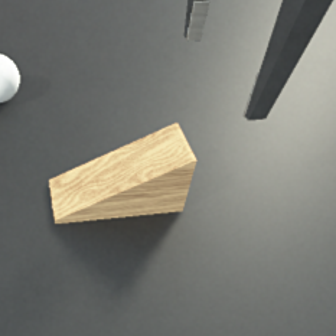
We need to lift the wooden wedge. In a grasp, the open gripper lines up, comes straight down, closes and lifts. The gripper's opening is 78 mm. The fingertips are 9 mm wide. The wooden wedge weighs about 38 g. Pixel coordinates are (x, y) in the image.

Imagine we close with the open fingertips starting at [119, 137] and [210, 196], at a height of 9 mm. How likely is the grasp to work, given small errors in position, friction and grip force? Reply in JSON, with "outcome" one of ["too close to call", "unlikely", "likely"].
{"outcome": "unlikely"}
